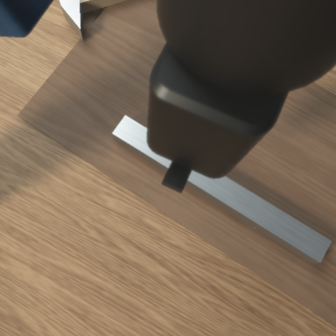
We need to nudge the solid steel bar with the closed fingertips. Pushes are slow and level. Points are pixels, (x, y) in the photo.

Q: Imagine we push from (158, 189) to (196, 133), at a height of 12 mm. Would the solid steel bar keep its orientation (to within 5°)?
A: No.
